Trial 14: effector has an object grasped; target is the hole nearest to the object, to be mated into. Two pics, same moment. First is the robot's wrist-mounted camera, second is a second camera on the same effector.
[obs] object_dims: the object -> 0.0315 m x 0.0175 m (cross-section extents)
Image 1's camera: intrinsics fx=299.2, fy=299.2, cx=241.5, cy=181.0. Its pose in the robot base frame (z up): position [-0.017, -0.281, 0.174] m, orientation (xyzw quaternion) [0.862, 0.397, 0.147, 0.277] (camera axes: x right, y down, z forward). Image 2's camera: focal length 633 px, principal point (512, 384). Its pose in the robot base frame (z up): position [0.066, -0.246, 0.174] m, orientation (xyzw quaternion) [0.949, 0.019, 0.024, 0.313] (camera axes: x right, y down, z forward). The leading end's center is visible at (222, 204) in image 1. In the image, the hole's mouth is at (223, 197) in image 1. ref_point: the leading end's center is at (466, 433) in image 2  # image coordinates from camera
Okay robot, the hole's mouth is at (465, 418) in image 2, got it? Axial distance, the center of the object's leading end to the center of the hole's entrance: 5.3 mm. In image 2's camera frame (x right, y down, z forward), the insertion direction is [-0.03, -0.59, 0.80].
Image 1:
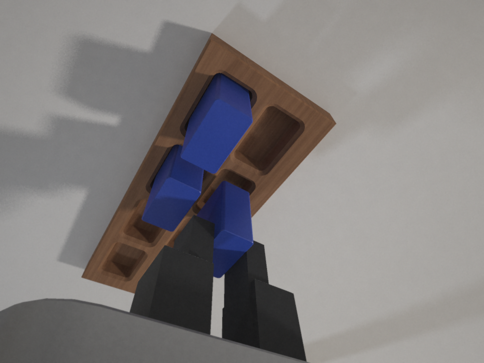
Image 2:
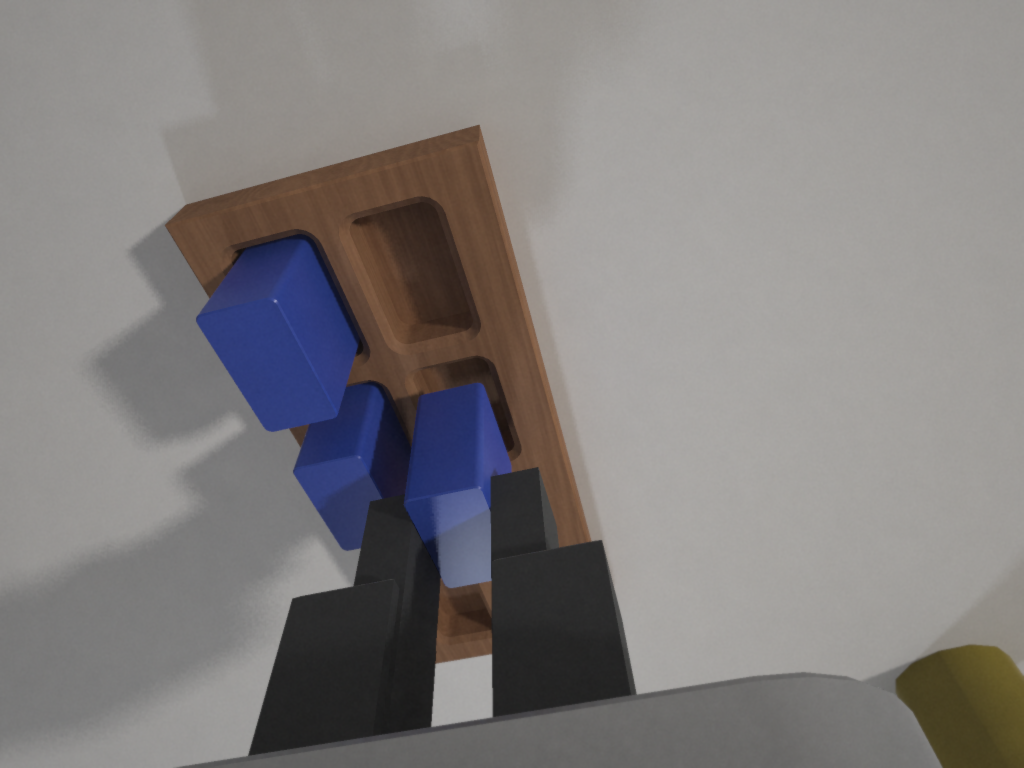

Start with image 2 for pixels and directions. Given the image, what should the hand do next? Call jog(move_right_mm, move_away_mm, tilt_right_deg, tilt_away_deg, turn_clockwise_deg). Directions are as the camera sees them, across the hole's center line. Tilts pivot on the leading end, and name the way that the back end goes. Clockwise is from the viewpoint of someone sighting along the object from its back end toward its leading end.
jog(-0.4, -0.9, 0, 0, 0)
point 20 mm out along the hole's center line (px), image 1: (222, 222)
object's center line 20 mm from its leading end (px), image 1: (221, 230)
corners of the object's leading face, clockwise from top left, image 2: (416, 395), (482, 380), (512, 467), (452, 479)
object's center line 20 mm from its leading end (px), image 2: (464, 487)
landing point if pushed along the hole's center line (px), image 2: (467, 420)
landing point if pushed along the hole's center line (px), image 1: (222, 198)

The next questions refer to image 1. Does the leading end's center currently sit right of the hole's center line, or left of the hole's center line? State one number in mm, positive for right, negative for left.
-0.4
